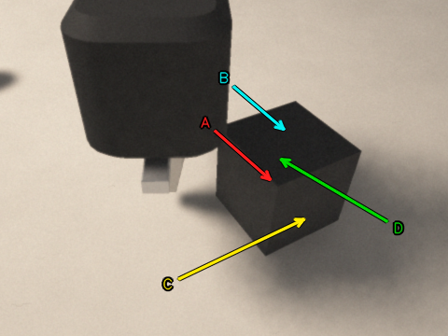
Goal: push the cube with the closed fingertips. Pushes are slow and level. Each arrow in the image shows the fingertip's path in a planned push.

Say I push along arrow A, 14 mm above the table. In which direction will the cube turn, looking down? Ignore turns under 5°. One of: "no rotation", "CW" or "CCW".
no rotation
